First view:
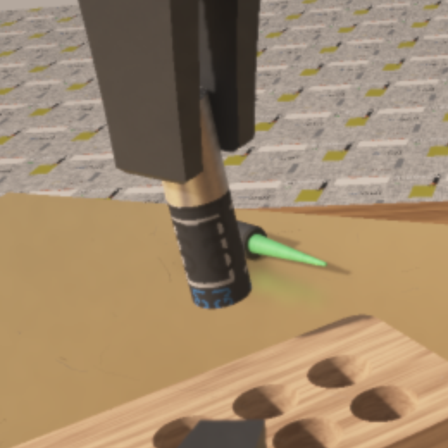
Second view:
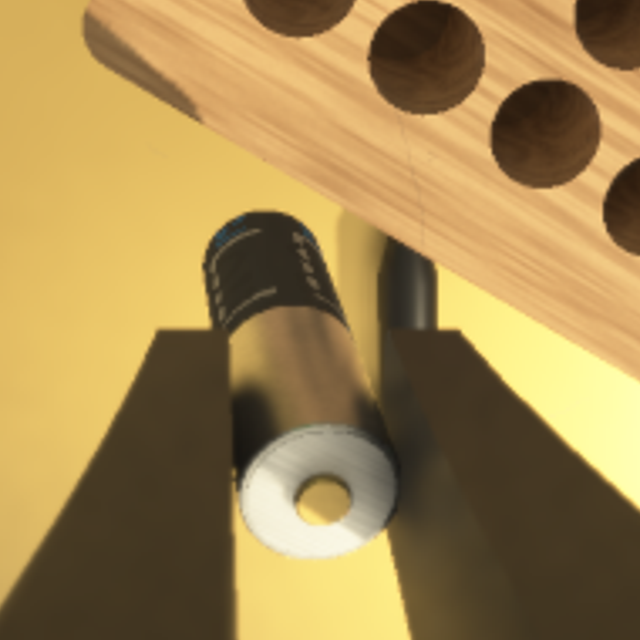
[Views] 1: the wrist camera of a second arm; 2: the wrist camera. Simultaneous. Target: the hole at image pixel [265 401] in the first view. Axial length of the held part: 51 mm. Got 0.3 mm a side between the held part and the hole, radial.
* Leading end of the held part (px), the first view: (222, 294)
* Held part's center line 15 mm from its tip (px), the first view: (209, 238)
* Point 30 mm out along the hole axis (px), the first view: (243, 278)
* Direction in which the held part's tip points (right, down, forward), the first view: [0.15, 0.88, 0.46]
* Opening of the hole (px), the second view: (427, 58)
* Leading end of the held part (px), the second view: (262, 264)
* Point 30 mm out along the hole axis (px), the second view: (469, 131)
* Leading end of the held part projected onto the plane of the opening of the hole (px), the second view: (259, 221)
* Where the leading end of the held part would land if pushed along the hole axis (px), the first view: (232, 345)
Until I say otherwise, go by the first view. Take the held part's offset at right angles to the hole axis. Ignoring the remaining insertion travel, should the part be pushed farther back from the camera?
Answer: No.
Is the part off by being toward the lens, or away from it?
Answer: Away from the lens, 29.7 mm.
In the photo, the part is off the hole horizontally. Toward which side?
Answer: The left side
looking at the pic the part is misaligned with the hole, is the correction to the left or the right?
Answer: to the right
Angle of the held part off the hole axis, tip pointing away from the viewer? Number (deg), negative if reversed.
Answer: 3
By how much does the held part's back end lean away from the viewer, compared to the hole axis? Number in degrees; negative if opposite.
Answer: -3
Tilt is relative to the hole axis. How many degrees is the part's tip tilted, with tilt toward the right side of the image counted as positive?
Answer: 3°
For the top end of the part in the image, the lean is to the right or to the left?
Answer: left
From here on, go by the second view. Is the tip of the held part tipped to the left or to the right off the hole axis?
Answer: Left
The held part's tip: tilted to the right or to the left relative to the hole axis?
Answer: Left
